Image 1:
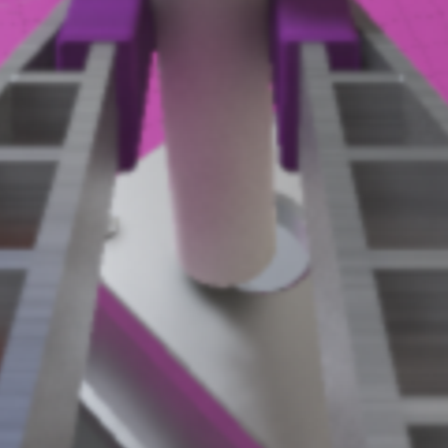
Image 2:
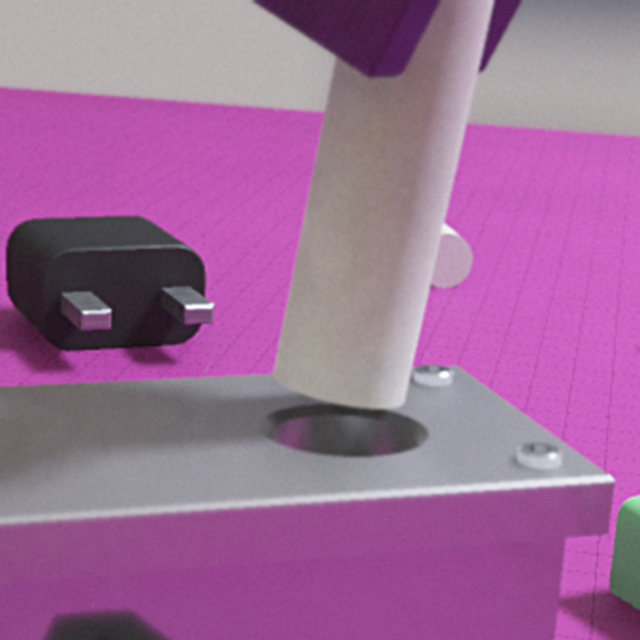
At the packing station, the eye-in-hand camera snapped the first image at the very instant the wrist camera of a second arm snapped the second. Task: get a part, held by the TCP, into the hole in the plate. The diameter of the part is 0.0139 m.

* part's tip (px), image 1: (225, 244)
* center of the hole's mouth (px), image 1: (257, 238)
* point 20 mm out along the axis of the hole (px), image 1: (271, 146)
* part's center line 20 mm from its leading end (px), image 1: (218, 137)
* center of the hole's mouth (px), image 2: (344, 429)
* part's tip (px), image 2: (338, 387)
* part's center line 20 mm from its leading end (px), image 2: (378, 196)
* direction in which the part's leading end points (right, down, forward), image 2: [-0.20, 0.93, 0.31]
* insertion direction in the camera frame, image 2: [-0.05, 0.93, 0.37]
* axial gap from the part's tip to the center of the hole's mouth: 3 mm
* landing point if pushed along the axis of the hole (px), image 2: (337, 412)
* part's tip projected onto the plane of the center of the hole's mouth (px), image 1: (224, 256)
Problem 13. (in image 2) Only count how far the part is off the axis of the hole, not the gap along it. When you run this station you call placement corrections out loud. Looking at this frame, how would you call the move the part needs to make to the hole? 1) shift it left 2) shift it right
2
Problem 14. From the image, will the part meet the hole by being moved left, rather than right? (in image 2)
No
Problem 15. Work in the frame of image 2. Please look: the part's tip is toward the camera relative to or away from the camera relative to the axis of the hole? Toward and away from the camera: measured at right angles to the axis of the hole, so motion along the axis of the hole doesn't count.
away
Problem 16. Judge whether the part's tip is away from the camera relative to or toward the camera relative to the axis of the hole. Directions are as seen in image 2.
away
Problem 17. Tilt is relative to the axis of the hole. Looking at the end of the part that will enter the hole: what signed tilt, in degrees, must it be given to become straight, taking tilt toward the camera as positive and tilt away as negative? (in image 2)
-3°
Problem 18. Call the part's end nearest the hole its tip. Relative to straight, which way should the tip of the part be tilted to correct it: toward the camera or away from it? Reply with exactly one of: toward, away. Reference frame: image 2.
away
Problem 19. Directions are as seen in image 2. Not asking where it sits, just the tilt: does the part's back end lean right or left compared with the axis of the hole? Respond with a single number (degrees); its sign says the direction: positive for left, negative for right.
-8
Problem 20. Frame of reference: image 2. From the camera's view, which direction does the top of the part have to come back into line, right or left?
Left
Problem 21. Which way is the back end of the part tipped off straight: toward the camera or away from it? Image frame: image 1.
The back end is tipped away from the camera.
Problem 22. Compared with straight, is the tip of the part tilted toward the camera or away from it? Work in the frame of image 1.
The tip is tilted 5° toward the camera.
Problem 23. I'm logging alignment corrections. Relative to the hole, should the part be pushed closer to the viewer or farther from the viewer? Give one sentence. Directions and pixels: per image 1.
It should be pushed farther from the viewer.
